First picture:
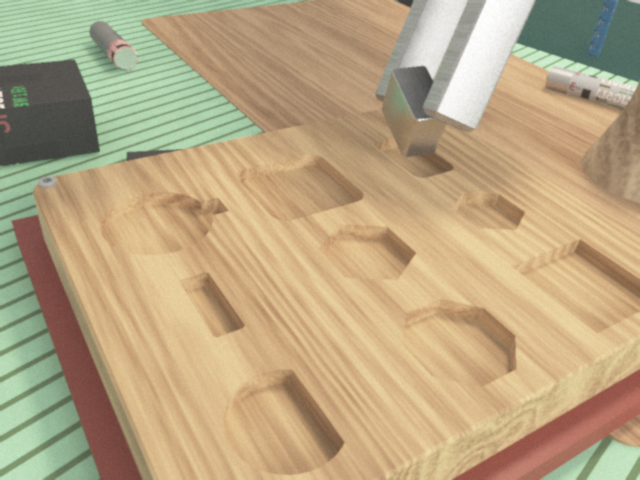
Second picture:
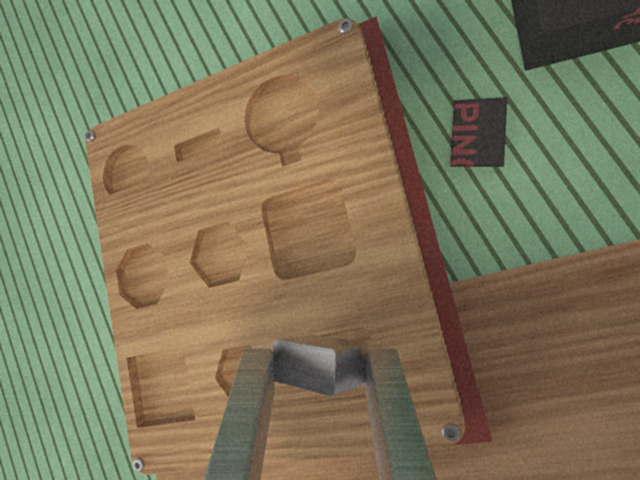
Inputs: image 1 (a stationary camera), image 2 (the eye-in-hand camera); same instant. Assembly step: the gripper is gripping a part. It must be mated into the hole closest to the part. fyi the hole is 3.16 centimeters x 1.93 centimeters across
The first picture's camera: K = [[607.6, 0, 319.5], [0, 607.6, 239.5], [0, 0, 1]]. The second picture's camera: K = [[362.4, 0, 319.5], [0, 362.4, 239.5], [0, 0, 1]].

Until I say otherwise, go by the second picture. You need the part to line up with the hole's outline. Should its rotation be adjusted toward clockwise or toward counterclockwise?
It should be adjusted toward counterclockwise.

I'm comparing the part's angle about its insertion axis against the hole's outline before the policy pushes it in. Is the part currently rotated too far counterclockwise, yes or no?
No.

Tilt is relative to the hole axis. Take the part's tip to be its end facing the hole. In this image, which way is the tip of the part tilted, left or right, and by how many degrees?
Right, 20 degrees

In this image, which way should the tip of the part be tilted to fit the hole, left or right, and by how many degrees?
Left, 20 degrees

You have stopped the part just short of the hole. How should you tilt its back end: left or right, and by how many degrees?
Right, 20°

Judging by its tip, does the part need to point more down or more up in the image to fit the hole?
up

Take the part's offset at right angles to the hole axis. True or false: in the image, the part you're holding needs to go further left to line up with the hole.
True

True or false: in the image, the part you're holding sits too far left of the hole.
False

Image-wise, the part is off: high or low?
High

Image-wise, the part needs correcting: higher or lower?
Lower

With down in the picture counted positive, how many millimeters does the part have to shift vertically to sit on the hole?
3 mm
